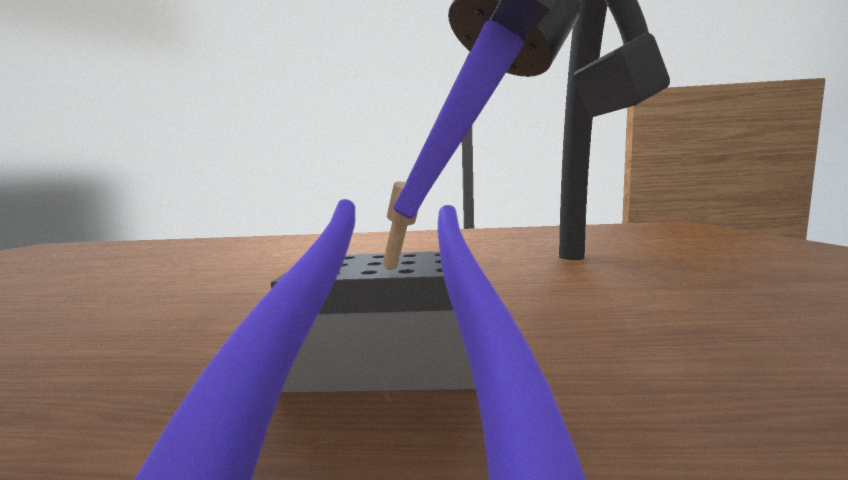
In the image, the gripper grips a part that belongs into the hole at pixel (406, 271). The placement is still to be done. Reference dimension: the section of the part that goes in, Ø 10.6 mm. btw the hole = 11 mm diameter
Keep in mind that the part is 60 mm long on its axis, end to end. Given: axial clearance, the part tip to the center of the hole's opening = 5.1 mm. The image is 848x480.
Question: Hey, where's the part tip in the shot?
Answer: [389, 267]
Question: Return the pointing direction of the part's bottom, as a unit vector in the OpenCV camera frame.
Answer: [-0.23, 0.89, 0.39]
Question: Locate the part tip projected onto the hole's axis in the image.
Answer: [405, 264]
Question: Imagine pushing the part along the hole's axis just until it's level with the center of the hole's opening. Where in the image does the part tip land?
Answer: [389, 274]
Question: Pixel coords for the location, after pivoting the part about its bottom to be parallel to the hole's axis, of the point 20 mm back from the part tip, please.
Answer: [387, 239]
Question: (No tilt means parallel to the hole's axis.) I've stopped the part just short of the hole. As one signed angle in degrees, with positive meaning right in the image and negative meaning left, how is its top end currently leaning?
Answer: 15°
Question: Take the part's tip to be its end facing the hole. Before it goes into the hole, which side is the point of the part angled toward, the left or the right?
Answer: It's angled toward the left.
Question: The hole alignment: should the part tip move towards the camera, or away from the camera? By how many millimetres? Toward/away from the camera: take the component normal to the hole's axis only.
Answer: Hard to tell from this view: probably between 0.0 mm and 13.0 mm away. I'd look again from closer, or from another side.
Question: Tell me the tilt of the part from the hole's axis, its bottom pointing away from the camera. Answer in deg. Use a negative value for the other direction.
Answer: 16
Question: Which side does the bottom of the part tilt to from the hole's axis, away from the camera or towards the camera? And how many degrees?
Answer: 16 deg away
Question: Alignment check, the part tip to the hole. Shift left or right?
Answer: Right
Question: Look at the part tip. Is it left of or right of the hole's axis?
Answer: Left
